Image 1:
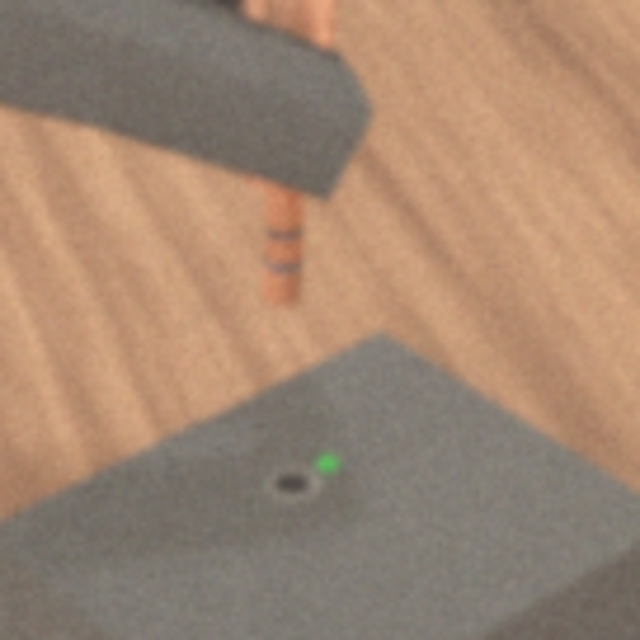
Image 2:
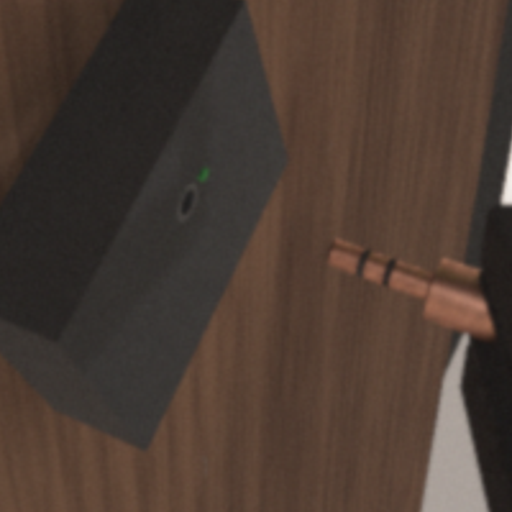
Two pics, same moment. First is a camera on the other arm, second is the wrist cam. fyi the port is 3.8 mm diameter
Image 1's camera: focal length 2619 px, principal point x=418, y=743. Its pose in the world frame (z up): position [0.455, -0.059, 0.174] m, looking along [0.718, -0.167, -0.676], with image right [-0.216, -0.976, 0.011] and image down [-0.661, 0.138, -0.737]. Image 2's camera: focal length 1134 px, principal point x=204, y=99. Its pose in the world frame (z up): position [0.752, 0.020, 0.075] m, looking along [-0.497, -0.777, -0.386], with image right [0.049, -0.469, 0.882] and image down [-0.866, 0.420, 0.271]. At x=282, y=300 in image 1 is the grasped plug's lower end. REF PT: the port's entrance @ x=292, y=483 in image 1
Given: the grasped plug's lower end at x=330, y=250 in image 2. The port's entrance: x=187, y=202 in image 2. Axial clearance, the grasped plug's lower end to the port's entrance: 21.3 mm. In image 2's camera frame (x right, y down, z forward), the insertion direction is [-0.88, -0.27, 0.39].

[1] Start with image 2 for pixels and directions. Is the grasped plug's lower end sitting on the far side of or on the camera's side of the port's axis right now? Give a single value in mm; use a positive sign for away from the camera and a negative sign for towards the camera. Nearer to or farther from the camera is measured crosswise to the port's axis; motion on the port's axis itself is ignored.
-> -0.6
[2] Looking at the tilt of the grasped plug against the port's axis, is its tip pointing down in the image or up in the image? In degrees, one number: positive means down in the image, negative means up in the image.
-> 0
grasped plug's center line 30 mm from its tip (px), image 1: x=288, y=11
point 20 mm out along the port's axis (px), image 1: x=288, y=313
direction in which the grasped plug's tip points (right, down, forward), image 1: [-0.05, 0.72, 0.70]
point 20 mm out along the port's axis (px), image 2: x=321, y=249
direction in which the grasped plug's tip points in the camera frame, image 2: [-0.90, -0.29, 0.34]
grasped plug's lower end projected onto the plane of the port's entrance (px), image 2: x=186, y=200
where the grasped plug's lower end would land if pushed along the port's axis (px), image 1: x=287, y=481
